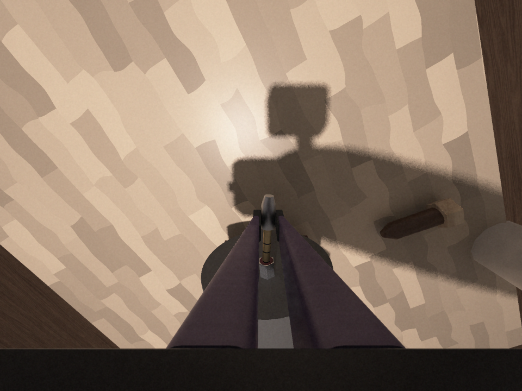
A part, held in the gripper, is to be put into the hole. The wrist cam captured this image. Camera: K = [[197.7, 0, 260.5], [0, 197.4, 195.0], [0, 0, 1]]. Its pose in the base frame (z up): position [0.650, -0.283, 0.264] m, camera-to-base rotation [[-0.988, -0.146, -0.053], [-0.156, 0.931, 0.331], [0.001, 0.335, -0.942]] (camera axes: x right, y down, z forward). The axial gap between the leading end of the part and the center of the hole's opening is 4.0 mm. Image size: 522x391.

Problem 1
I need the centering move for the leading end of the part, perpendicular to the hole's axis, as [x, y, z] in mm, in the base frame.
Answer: [-0.1, 0.0, -5.2]

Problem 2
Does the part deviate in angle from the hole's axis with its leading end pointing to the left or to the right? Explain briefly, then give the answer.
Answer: Leading end at x=266, y=260
50 mm back along its center line: x=268, y=202
If it were straight, that would be at x=261, y=203
The difference has a component of 7.0 px to the right
At about 1.37 px/mm, that's 7.0 / 1.37 = 5.1 mm
Its rear end leans asin(5.1 / 50) = 6° that way, so its leading end points to the left
Final answer: Left

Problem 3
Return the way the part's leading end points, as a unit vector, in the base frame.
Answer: [-0.12, 0.99, 0.03]

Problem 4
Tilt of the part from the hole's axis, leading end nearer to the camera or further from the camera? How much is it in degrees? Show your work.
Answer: If it were straight, the part would be seen about 52° from end-on
It's seen about 54° from end-on
Its rear end leans 54 - 52 = 2° further from the camera, so its leading end points nearer to the camera
Final answer: Nearer, 2 degrees

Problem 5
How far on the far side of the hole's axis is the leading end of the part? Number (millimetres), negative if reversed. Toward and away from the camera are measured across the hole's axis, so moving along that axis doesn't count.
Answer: -5.1

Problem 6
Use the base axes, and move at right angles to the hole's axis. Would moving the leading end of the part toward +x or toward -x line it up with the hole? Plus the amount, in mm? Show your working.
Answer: Move to the right ≈ 0.3 mm, along [-0.97, -0.22, -0.02]
Move further from the camera ≈ 5.1 mm, along [0.02, 0.00, -1.00]
x: 0.3 × -0.97 + 5.1 × 0.02 = -0.2 mm
Final answer: -x, 0.2 mm

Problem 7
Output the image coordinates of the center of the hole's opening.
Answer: x=266, y=260

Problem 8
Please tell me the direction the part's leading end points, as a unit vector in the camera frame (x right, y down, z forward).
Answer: [-0.03, 0.95, 0.31]

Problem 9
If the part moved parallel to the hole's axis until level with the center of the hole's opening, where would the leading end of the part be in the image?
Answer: x=266, y=264
